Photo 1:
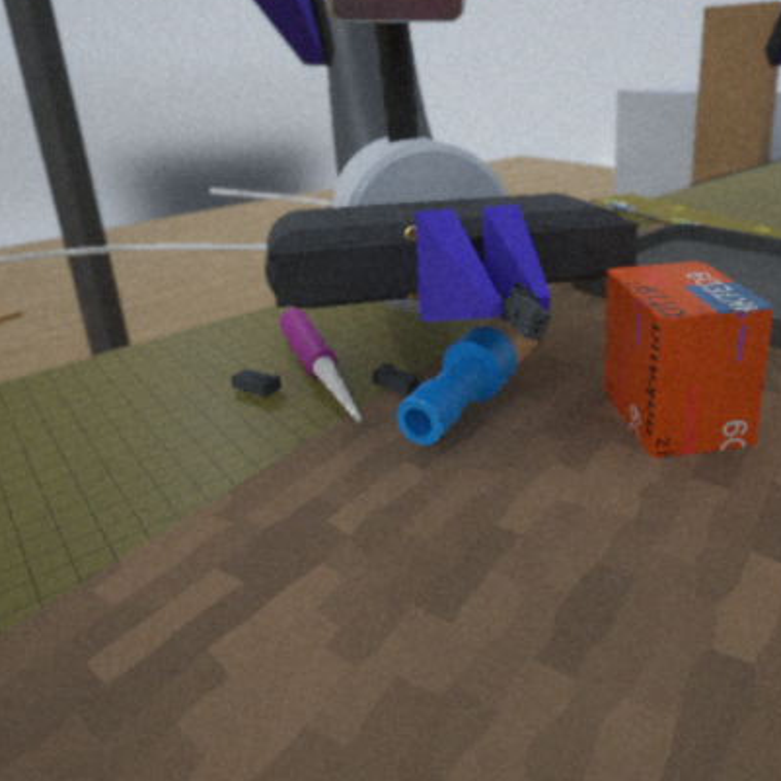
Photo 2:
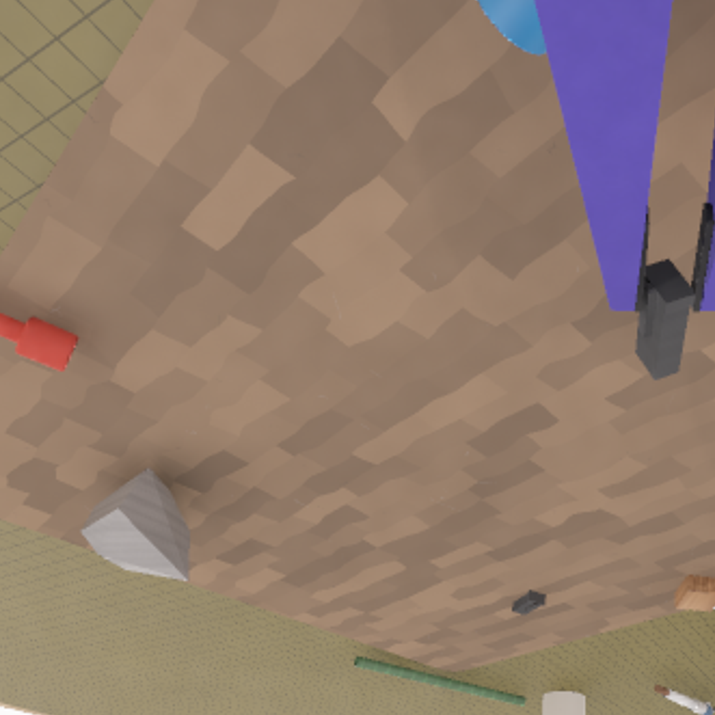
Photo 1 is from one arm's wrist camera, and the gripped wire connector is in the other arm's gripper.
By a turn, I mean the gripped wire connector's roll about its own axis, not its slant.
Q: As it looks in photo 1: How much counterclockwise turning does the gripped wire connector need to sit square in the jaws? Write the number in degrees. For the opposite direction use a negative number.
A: +25
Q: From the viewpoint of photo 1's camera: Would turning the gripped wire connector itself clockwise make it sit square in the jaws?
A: No
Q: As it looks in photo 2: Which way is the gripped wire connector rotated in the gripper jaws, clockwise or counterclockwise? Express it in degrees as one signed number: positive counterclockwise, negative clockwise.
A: +25
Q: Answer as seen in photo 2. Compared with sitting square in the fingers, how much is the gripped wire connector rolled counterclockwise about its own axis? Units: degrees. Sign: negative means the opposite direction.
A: +25
